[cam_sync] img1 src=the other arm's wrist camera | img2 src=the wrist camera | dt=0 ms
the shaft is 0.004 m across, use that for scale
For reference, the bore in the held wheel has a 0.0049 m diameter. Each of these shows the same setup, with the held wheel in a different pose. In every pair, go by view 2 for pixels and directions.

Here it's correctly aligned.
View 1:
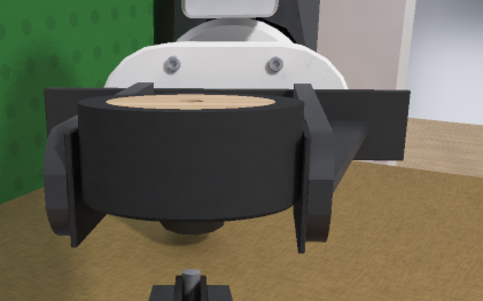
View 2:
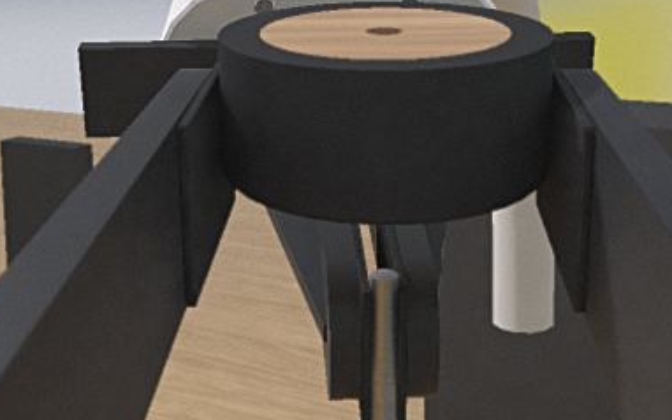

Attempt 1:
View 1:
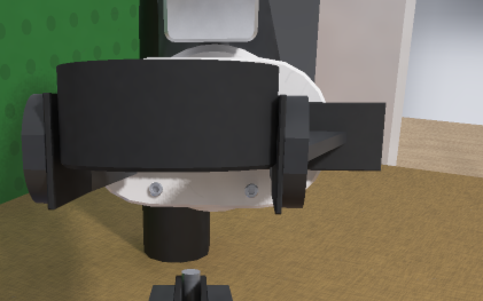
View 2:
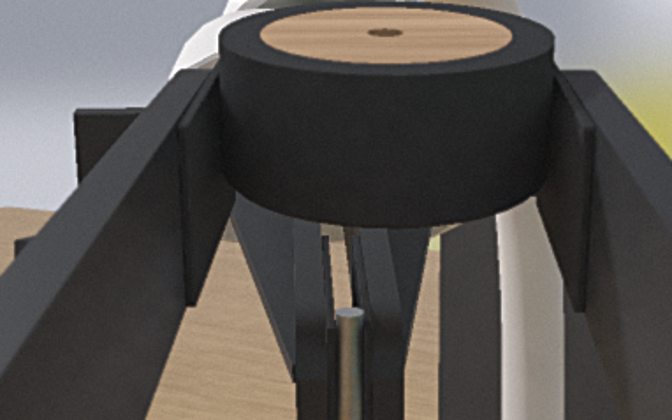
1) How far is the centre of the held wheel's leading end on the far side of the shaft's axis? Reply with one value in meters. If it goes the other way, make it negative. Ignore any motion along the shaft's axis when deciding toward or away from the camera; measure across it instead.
-0.0032
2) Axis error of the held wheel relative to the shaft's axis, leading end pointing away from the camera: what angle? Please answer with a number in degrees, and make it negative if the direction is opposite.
+6
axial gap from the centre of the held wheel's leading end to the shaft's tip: 0.0215 m

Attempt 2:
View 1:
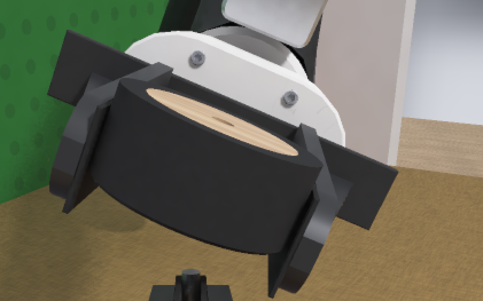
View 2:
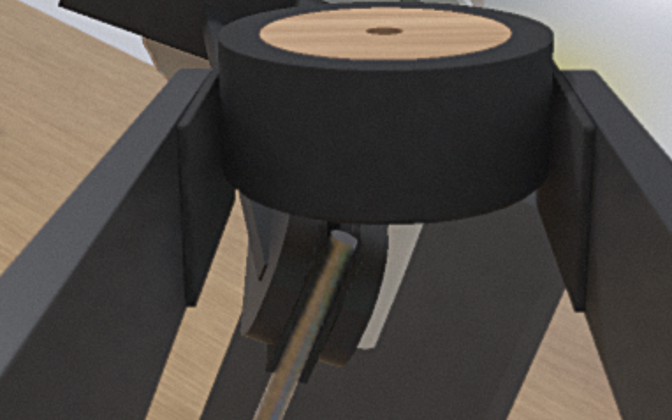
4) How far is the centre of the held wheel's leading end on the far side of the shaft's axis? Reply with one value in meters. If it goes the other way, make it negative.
-0.0035
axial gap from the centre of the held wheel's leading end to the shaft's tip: 0.0128 m

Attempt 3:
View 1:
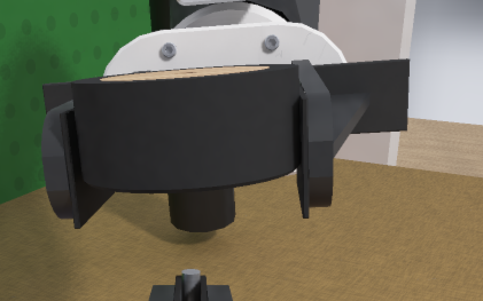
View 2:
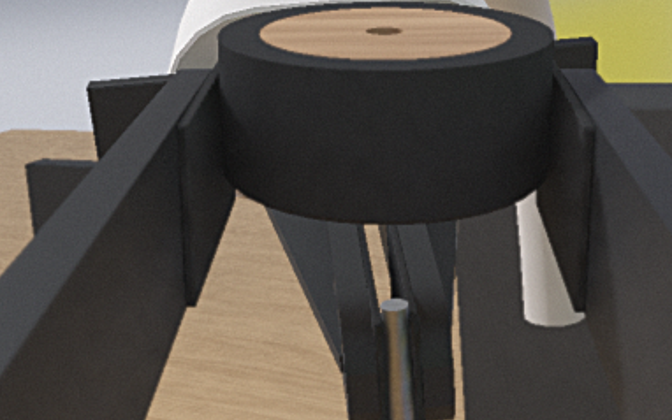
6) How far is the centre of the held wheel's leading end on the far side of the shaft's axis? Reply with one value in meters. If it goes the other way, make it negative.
-0.0011
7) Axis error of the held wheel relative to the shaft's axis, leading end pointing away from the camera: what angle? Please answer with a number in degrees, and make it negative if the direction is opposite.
0
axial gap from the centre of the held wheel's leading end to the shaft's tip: 0.0207 m
